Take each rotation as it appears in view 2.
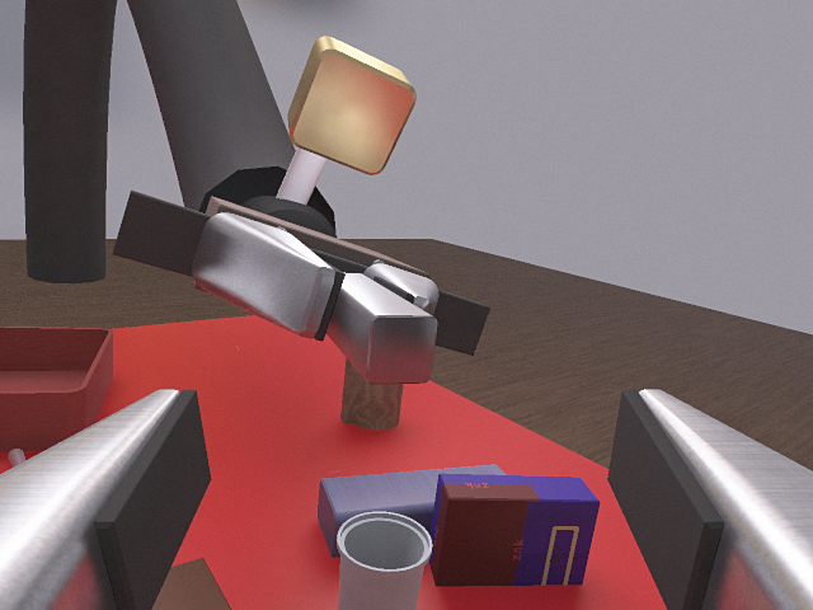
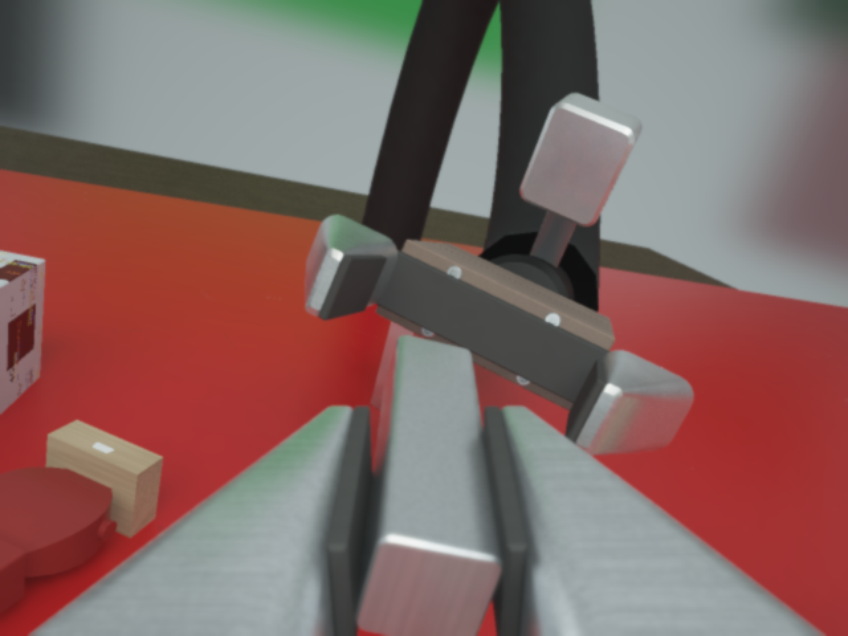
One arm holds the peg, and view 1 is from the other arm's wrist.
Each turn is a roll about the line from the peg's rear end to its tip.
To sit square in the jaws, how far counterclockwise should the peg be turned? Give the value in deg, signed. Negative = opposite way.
15

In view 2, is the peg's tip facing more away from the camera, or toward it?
Away
